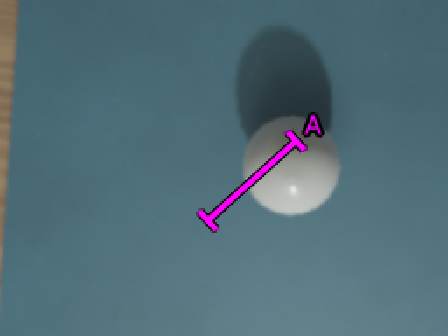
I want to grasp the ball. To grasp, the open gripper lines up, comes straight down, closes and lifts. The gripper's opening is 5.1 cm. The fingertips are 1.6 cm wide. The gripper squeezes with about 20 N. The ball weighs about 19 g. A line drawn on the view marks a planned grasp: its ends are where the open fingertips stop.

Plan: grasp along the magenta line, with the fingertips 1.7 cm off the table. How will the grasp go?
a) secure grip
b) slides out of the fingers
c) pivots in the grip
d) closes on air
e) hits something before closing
e
